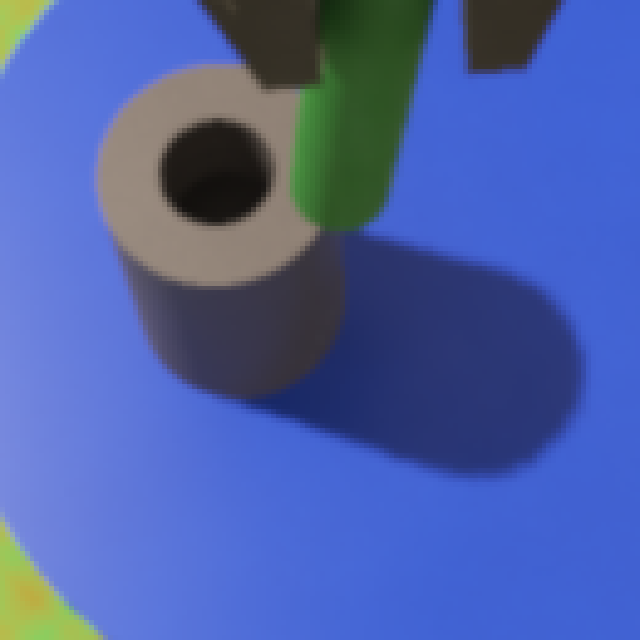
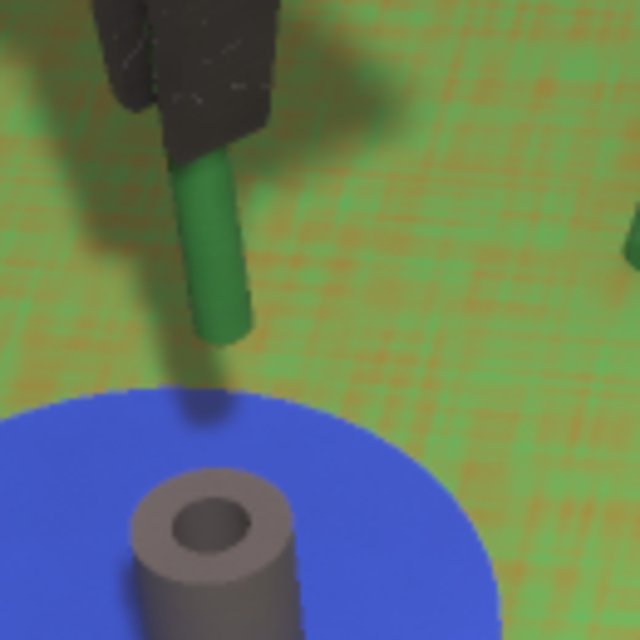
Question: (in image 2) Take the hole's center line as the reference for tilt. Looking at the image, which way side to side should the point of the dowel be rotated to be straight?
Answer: Left
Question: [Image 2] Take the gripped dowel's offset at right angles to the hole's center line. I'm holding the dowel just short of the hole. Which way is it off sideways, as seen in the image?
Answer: Right.
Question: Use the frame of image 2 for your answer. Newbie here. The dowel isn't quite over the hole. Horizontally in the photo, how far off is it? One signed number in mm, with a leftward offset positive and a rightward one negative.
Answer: -4.9 mm
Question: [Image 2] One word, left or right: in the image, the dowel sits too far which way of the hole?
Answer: right
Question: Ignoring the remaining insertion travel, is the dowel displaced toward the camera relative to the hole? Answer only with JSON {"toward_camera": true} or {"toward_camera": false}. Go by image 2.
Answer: {"toward_camera": false}
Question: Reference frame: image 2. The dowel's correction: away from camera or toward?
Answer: Toward the camera.
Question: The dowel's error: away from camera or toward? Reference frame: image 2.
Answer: Away from the camera.
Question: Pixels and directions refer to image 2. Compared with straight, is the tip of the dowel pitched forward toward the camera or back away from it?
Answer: The tip is pitched forward toward the camera.
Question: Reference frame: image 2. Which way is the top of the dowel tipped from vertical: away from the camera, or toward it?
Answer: away
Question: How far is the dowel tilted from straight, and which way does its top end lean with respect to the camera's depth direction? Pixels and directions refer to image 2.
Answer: 5 degrees, top end away from the camera
